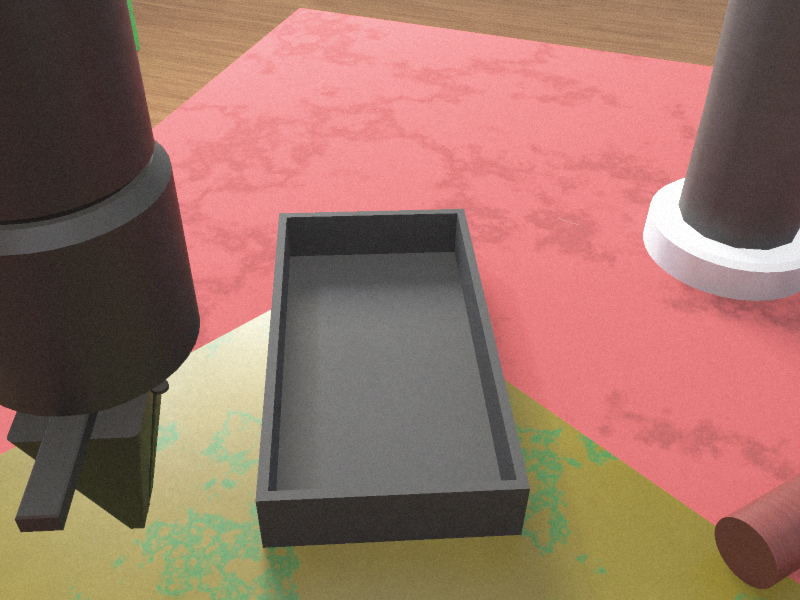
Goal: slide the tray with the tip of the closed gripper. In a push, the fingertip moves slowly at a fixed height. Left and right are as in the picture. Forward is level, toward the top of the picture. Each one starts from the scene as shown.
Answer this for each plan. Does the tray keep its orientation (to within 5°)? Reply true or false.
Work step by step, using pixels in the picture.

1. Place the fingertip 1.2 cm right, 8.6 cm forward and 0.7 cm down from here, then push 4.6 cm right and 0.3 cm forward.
Center of mass: (381, 357)
Path: (220, 354) to (328, 350)
Looking along the push, its line passes 0.1 cm left of the center of mass.
That leaves almost no lever to turn it.
Answer: true

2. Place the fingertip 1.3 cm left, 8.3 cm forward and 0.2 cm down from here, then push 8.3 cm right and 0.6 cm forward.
Center of mass: (381, 357)
Path: (158, 348) to (355, 341)
The line of the push goes through the center of mass.
That leaves almost no lever to turn it.
Answer: true

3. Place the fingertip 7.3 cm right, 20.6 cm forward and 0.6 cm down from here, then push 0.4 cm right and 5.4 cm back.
Center of mass: (381, 357)
Path: (370, 202) to (374, 260)
The line of the push goes through the center of mass.
That leaves almost no lever to turn it.
Answer: true

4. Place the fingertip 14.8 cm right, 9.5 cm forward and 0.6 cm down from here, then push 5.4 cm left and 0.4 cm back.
Center of mass: (381, 357)
Path: (533, 342) to (412, 346)
Looking along the push, its line passes 0.1 cm right of the center of mass.
That leaves almost no lever to turn it.
Answer: true

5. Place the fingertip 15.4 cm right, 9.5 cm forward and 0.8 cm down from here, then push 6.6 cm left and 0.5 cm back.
Center of mass: (381, 357)
Path: (544, 345) to (397, 350)
Looking along the push, its line passes 0.1 cm right of the center of mass.
That leaves almost no lever to turn it.
Answer: true
